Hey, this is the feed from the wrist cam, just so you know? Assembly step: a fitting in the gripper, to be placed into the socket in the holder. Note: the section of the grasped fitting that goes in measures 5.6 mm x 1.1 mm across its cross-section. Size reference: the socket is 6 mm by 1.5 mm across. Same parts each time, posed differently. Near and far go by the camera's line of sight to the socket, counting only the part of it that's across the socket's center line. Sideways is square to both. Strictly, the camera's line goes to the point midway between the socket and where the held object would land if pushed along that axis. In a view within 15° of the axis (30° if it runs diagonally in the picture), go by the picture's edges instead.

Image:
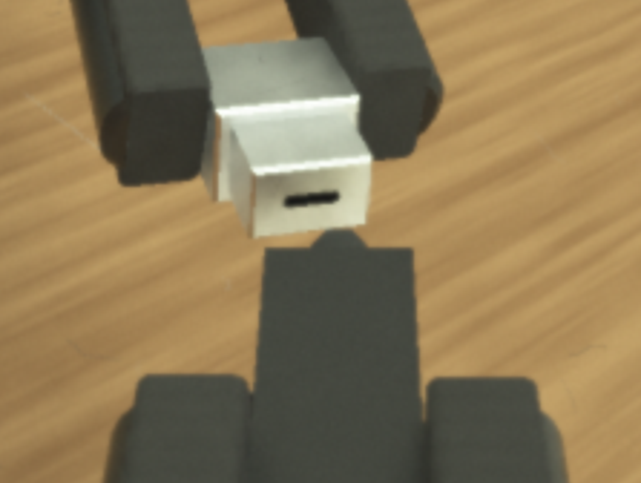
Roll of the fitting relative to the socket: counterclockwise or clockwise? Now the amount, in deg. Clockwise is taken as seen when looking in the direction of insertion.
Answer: counterclockwise, 3°
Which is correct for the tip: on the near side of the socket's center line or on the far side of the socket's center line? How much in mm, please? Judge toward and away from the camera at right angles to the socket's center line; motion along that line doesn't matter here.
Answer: far side, 1.5 mm
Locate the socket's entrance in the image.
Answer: (311, 199)

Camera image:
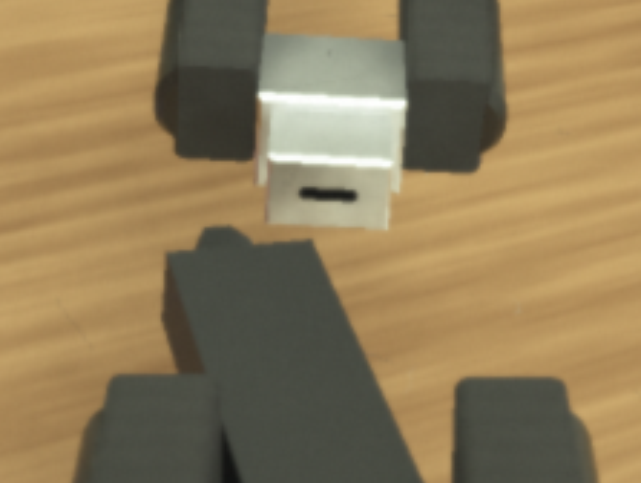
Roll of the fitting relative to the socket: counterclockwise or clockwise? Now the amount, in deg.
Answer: clockwise, 2°
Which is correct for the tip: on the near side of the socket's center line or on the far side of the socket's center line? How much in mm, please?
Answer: far side, 1.5 mm
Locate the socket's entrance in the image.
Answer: (328, 194)

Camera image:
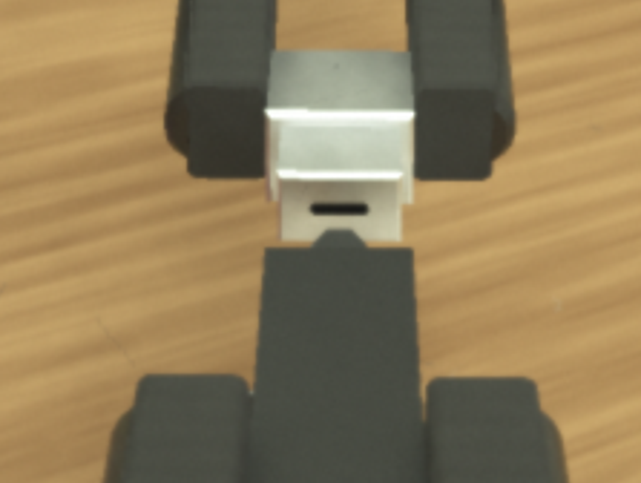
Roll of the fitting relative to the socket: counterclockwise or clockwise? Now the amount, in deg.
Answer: 0°
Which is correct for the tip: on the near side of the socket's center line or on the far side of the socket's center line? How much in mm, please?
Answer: 0.0 mm
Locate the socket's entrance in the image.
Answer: (339, 209)

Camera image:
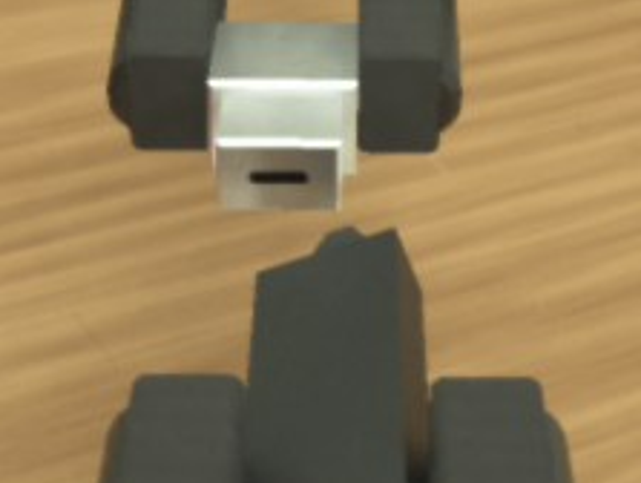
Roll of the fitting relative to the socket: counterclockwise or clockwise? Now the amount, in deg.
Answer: counterclockwise, 21°
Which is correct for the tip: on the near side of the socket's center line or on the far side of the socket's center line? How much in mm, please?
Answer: far side, 3.6 mm
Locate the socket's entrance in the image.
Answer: (278, 177)

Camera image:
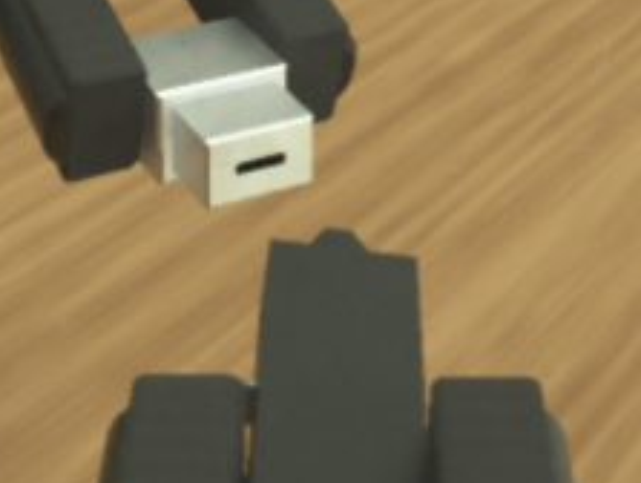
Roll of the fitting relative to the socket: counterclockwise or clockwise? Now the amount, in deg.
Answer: clockwise, 8°
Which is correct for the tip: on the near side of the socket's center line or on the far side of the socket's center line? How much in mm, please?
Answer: far side, 0.9 mm
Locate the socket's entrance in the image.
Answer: (260, 163)

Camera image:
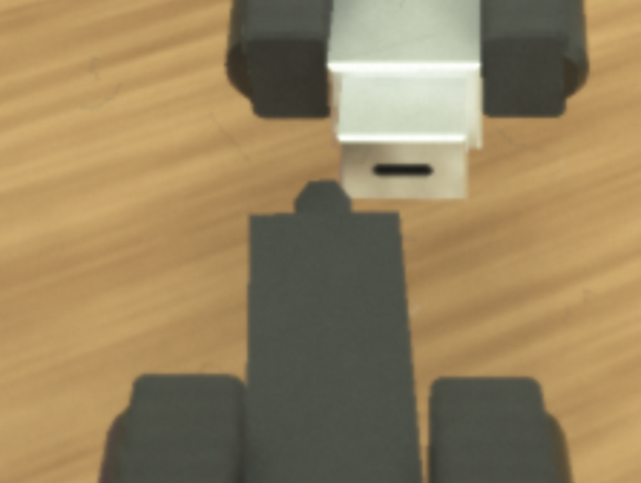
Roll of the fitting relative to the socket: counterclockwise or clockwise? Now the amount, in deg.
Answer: clockwise, 3°
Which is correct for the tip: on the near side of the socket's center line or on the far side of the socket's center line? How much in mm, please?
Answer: far side, 1.0 mm
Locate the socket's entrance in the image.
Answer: (402, 170)

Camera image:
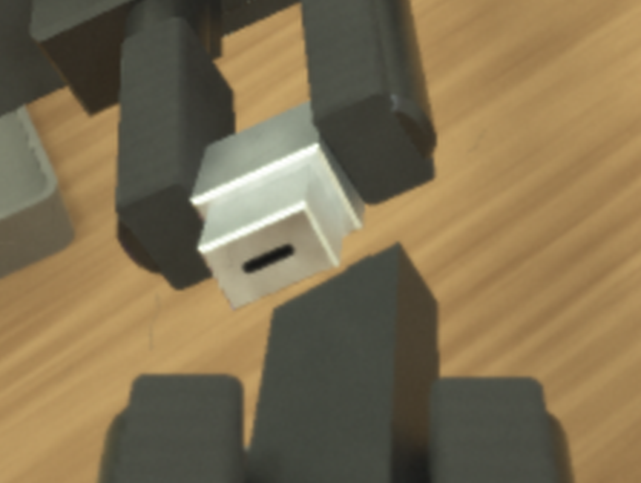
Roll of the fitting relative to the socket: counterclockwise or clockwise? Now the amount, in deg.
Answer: counterclockwise, 5°
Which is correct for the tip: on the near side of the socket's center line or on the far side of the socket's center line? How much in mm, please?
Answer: near side, 5.2 mm
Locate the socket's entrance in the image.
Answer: (268, 258)
